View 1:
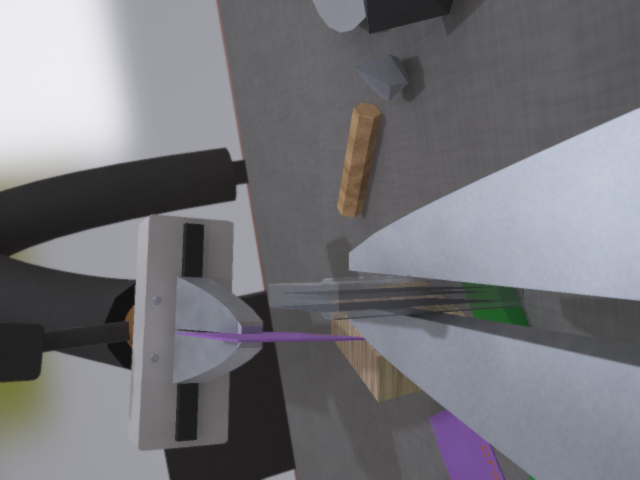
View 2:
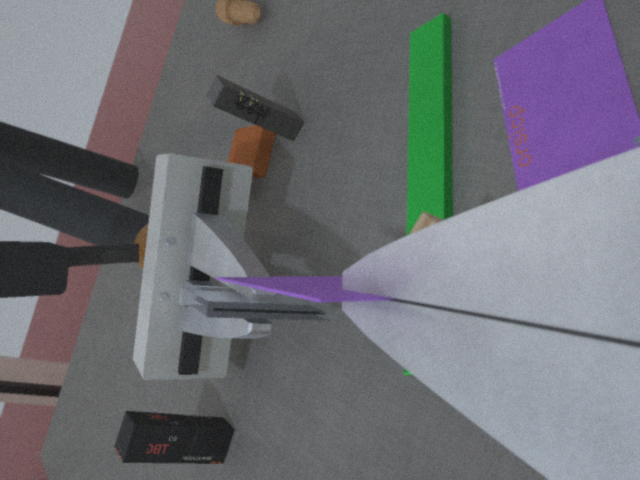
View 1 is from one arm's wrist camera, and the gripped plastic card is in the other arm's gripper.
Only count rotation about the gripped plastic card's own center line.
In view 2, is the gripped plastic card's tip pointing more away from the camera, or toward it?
Away
